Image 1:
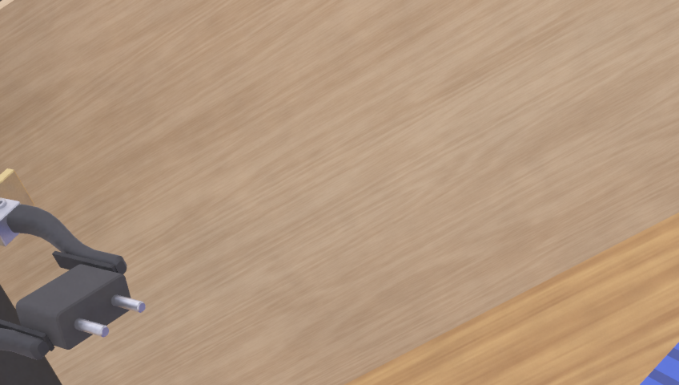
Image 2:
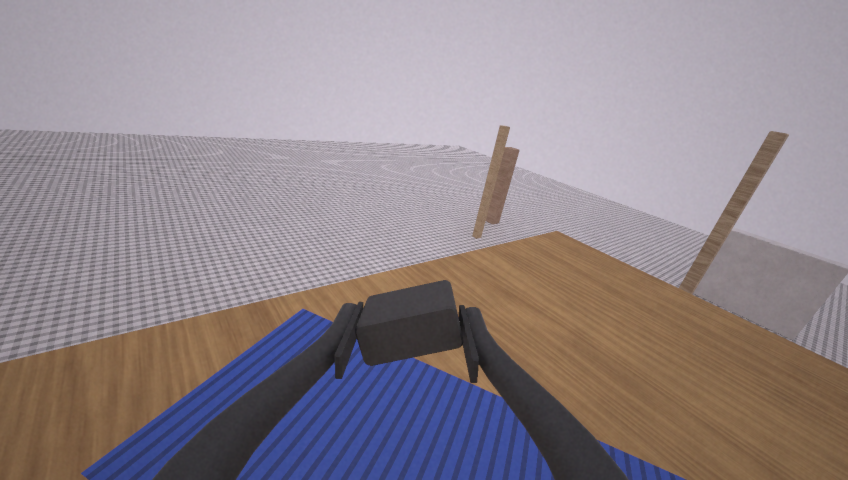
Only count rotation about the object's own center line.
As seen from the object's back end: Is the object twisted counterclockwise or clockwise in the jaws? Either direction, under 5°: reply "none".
Counterclockwise
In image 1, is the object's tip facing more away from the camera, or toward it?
Toward
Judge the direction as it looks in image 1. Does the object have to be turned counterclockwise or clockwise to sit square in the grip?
Counterclockwise
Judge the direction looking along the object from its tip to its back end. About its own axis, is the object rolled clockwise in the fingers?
Yes
